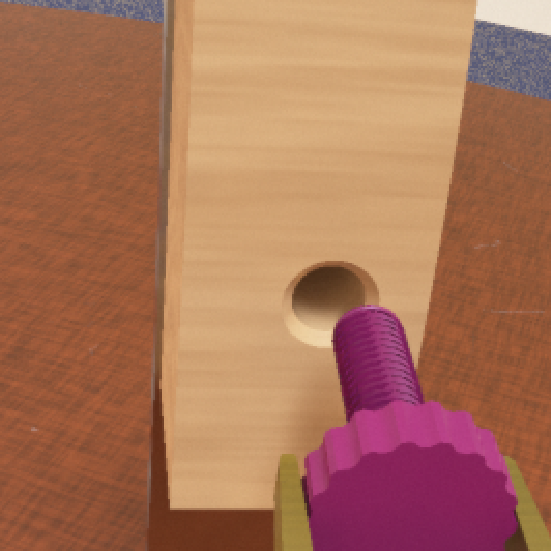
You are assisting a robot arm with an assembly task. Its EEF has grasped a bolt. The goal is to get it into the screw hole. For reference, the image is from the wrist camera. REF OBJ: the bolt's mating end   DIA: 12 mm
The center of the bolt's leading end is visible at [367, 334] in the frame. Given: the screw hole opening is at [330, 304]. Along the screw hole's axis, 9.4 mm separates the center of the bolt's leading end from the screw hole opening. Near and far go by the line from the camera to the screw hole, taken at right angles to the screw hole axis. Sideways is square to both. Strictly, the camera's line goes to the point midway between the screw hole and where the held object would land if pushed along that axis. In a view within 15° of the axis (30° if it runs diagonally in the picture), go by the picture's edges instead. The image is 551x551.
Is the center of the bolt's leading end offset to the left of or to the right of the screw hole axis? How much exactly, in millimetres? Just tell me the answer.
right, 4.1 mm
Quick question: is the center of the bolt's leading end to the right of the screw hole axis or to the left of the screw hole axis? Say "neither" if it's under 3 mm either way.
right
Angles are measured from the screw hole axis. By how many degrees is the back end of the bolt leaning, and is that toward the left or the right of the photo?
4°, toward the left.
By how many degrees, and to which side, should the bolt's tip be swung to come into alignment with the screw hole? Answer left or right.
4 degrees, left
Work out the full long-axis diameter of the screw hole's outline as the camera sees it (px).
76 px
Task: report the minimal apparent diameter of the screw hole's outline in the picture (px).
64 px
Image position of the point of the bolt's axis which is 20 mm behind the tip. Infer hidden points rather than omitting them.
[385, 408]
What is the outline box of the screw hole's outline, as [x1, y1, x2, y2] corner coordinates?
[293, 271, 368, 337]
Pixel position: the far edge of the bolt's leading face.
[376, 361]
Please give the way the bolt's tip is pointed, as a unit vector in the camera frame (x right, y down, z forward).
[0.06, -0.67, 0.74]
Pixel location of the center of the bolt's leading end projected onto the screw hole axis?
[340, 334]
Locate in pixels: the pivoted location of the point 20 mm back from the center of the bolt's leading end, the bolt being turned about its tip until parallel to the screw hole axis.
[393, 405]
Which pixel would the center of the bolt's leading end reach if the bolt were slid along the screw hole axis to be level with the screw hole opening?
[356, 305]
